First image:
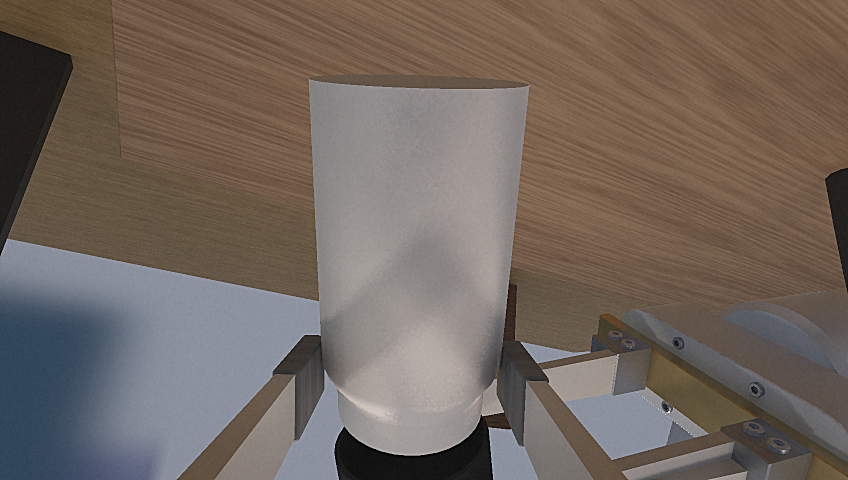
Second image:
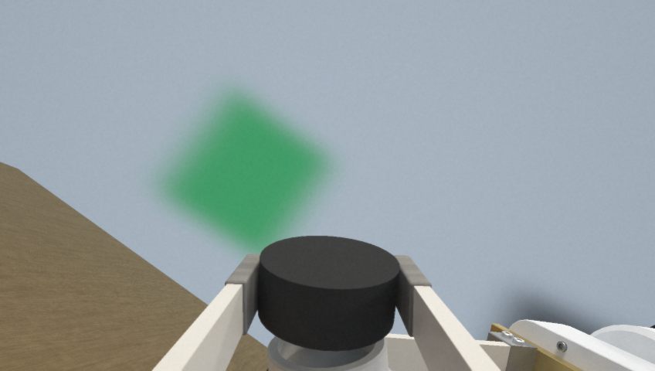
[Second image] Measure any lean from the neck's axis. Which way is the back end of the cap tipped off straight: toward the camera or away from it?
The back end is tipped toward the camera.

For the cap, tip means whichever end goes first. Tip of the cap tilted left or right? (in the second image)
Left

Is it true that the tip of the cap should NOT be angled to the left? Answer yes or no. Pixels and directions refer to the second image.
yes
